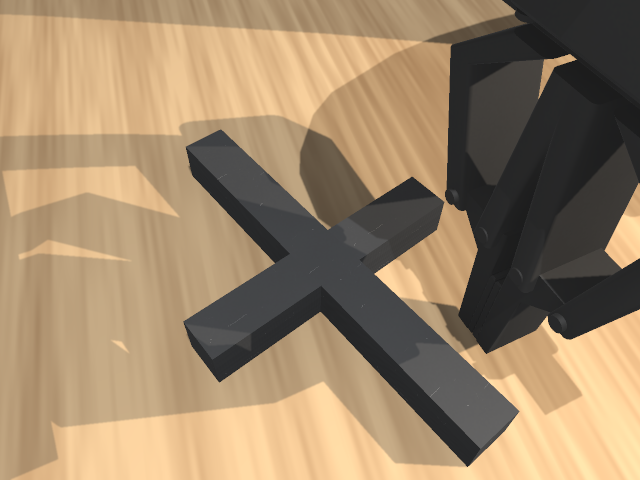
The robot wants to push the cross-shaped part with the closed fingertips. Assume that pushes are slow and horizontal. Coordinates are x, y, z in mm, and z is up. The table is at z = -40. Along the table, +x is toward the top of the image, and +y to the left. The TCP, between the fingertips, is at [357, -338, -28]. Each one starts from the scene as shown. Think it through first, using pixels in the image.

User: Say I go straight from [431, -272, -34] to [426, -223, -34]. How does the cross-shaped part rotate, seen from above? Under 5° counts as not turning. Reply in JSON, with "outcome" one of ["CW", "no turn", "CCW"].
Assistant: Center of mass: [324, 270]
Path: [299, 168] to [176, 176]
Looking along the push, its line passes 53 mm right of the center of mass.
Pushing on the right turns it counterclockwise.
Answer: {"outcome": "CCW"}

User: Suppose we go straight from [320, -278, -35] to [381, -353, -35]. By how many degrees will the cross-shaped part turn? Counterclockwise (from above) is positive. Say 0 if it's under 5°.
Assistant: Center of mass: [324, 270]
Path: [311, 443] to [521, 271]
Looking along the push, its line passes 43 mm right of the center of mass.
Pushing on the right turns it counterclockwise.
Answer: 49

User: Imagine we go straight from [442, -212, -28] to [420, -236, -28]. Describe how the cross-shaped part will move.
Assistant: Center of mass: [324, 270]
Path: [152, 138] to [205, 178]
Looking along the push, its line passes 1 mm right of the center of mass.
That leaves almost no lever to turn it.
Answer: It slides along with almost no turn.

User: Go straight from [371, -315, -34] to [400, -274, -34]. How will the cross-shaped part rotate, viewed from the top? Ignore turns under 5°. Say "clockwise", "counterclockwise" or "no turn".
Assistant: Center of mass: [324, 270]
Path: [419, 294] to [301, 227]
Looking along the push, its line passes 12 mm right of the center of mass.
Pushing on the right turns it counterclockwise.
Answer: counterclockwise

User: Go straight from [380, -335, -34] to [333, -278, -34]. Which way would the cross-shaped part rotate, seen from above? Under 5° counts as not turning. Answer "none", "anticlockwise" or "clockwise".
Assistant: Center of mass: [324, 270]
Path: [472, 273] to [311, 397]
Looking along the push, its line passes 33 mm left of the center of mass.
Pushing on the left turns it clockwise.
Answer: clockwise

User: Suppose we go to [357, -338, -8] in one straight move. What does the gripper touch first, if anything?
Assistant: Path of the gripper's tip: [496, 322] to [514, 287]
Height above the table: 12 mm to 32 mm
Nothing is in the way.
Answer: Nothing

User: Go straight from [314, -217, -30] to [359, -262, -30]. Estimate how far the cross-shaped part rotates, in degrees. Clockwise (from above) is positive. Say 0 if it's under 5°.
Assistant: Center of mass: [324, 270]
Path: [91, 455] to [263, 317]
The line of the push goes through the center of mass.
That leaves almost no lever to turn it.
Answer: 0

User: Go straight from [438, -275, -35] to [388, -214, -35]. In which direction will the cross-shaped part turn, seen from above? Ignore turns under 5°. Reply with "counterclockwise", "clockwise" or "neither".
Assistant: Center of mass: [324, 270]
Path: [307, 158] to [137, 253]
Looking along the push, its line passes 50 mm right of the center of mass.
Pushing on the right turns it counterclockwise.
Answer: counterclockwise
